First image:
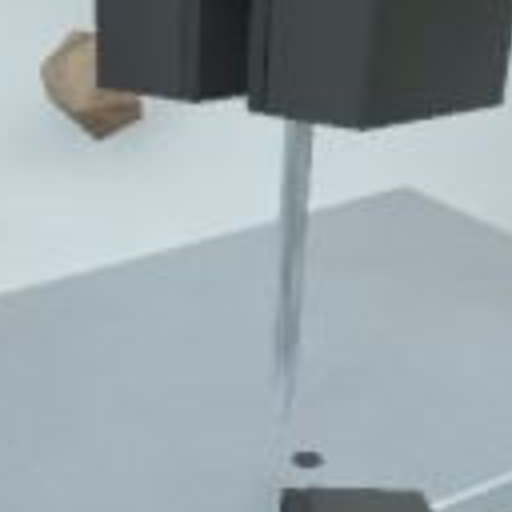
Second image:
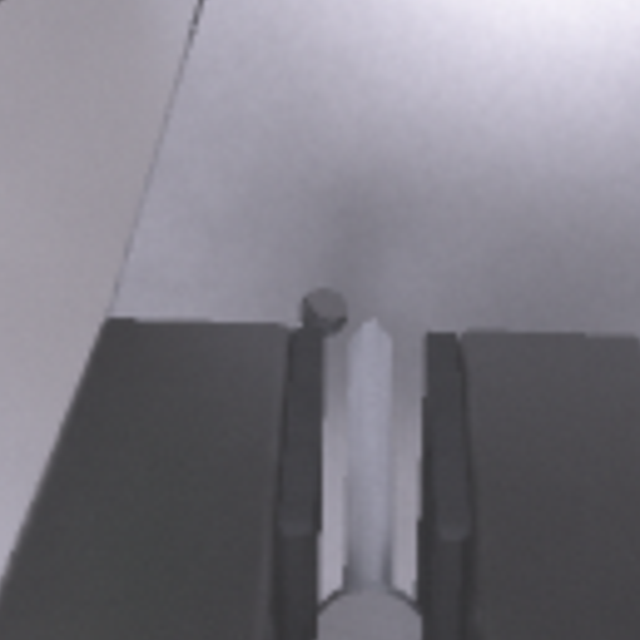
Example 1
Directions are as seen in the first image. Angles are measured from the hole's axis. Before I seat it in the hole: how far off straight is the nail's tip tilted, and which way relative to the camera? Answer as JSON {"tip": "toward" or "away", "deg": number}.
{"tip": "toward", "deg": 10}
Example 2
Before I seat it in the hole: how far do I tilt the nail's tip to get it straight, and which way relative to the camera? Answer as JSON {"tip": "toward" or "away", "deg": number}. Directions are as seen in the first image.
{"tip": "away", "deg": 10}
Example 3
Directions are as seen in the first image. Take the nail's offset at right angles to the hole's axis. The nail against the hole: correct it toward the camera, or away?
toward the camera
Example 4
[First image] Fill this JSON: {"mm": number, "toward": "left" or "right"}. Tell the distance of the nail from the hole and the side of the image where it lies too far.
{"mm": 2.7, "toward": "left"}
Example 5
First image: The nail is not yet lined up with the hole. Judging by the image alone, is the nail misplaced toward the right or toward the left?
Toward the left
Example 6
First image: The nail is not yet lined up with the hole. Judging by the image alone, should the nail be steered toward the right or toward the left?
Toward the right
